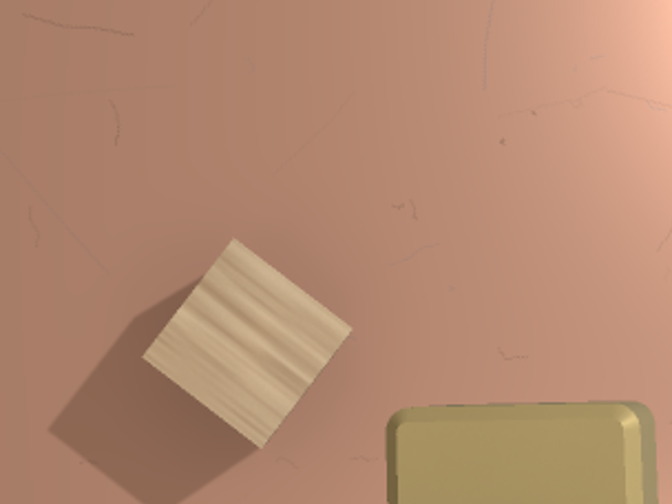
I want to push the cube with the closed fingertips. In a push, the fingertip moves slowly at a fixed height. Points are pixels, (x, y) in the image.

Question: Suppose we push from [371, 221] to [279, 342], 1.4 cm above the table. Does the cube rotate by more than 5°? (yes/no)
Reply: yes
